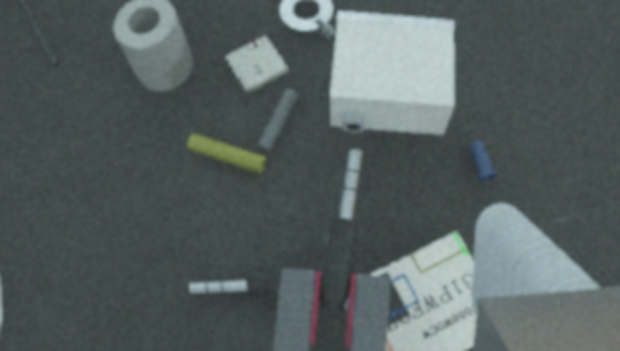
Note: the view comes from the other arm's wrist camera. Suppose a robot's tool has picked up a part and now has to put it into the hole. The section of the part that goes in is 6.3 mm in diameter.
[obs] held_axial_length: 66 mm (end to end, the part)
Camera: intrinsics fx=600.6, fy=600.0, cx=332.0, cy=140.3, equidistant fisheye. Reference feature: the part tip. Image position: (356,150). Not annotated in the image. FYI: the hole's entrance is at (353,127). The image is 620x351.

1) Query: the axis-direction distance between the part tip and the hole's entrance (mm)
14
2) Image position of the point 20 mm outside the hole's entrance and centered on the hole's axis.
(349,169)
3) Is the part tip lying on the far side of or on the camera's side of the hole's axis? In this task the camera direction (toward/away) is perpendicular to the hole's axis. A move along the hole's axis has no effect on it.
camera's side
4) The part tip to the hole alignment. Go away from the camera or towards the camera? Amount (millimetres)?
7 mm away
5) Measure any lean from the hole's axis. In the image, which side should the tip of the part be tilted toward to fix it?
Left
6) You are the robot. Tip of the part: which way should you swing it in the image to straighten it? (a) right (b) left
b
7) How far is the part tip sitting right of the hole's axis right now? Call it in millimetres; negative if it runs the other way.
2
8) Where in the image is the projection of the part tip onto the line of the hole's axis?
(350,157)
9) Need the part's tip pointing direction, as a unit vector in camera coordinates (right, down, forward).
[0.16, -0.94, 0.30]
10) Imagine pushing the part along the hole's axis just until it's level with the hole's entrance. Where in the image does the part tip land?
(358,119)
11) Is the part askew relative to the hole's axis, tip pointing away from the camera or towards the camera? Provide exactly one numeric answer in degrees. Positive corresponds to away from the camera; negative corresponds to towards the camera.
-7
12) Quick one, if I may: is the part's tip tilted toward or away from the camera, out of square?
Toward
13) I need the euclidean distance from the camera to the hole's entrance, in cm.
26.0 cm
